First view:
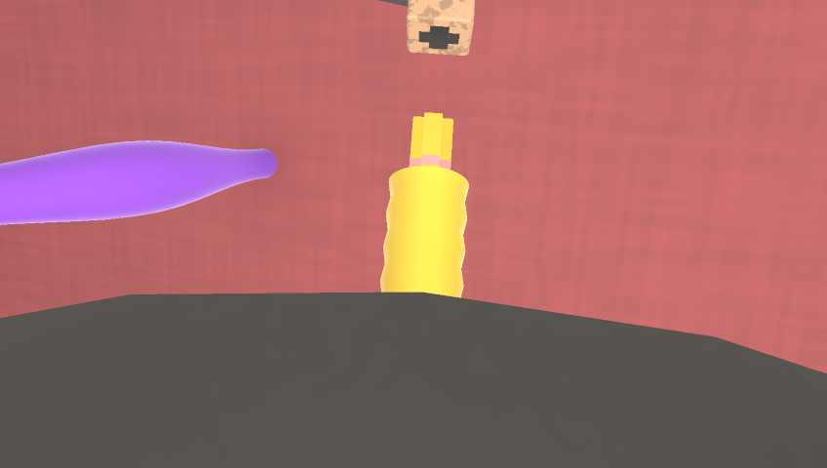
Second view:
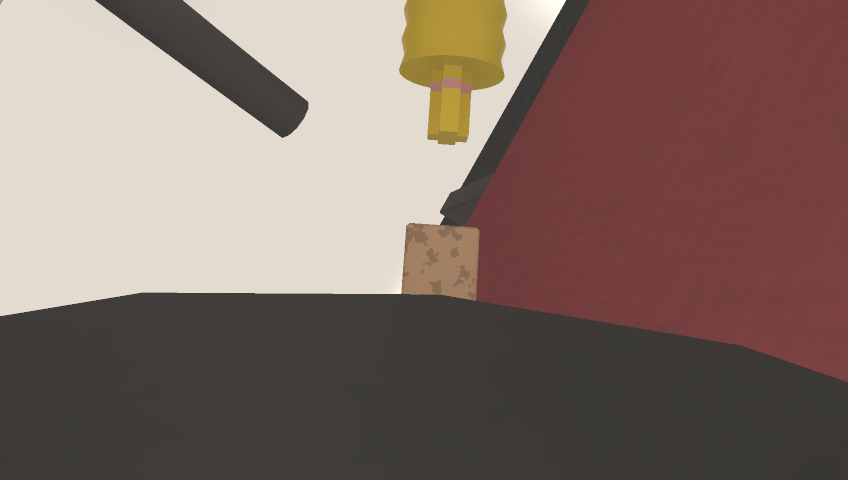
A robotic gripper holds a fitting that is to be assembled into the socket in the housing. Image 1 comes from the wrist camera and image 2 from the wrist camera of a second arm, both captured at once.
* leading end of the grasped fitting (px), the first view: (433,121)
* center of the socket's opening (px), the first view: (438,38)
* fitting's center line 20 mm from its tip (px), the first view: (425,231)
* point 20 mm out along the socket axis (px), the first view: (431,140)
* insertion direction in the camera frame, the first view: [0.07, -0.97, 0.24]
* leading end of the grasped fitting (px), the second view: (447,138)
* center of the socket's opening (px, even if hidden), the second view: (441,231)
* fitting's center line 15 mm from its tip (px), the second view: (452,56)
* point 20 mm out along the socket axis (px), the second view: (448,118)
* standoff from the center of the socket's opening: 16.4 mm
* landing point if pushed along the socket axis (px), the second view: (441,231)
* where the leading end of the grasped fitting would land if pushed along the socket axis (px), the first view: (438,38)
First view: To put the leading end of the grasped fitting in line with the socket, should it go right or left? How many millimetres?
0.0 mm
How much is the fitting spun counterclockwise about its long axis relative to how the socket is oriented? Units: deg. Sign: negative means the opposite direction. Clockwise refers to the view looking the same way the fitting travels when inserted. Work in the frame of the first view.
0
